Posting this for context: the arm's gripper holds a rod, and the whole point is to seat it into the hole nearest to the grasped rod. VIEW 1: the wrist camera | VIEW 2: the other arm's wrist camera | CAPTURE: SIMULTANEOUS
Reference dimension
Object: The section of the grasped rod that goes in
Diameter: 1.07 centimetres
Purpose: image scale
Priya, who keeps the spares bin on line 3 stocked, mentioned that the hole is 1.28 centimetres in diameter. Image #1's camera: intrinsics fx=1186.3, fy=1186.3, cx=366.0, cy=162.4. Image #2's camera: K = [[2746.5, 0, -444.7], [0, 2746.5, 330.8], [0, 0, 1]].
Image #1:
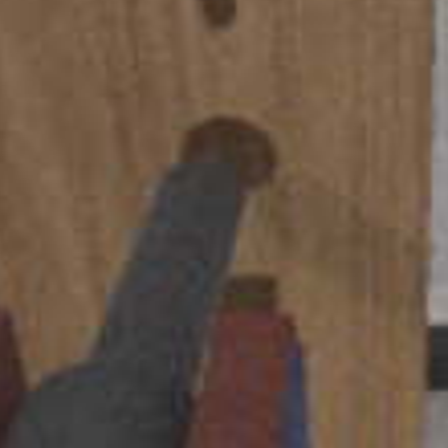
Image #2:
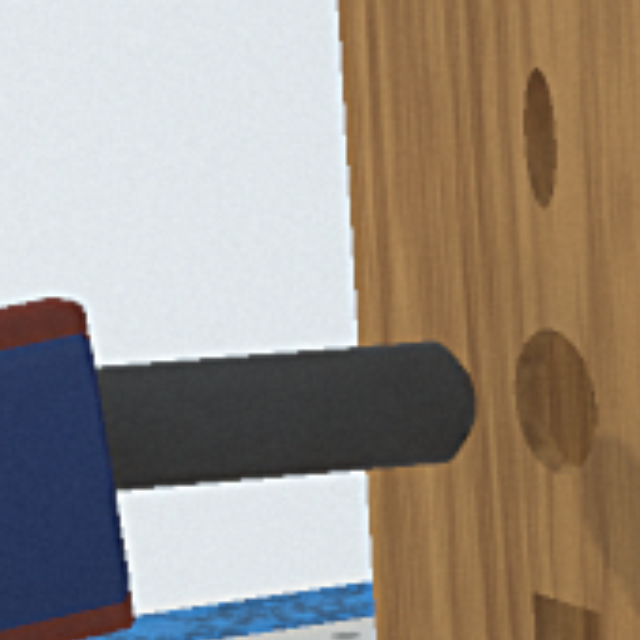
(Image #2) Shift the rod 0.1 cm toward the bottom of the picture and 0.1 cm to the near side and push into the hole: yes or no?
No. Tilt the rod's rear end 2.0° toward the bottom of the picture, pivoting on its tip. Then make that move, and guide it straight in.
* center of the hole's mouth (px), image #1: (228, 160)
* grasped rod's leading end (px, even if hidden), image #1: (203, 190)
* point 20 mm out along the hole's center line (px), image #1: (201, 253)
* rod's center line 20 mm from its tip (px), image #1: (170, 287)
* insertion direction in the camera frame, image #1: [0.05, -0.52, 0.85]
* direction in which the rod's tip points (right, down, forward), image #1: [0.05, -0.49, 0.87]
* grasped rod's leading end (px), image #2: (455, 400)
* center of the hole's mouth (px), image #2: (554, 402)
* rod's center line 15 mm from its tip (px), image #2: (296, 413)
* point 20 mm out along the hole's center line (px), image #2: (343, 427)
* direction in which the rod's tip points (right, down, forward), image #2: [0.98, -0.07, 0.20]
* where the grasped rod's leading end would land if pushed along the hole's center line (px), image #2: (543, 390)
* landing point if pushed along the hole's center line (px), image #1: (215, 154)
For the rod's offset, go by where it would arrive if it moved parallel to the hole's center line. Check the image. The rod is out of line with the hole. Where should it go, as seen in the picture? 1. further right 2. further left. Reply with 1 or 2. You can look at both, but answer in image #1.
1
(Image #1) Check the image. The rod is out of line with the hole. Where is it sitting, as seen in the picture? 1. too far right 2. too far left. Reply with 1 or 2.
2
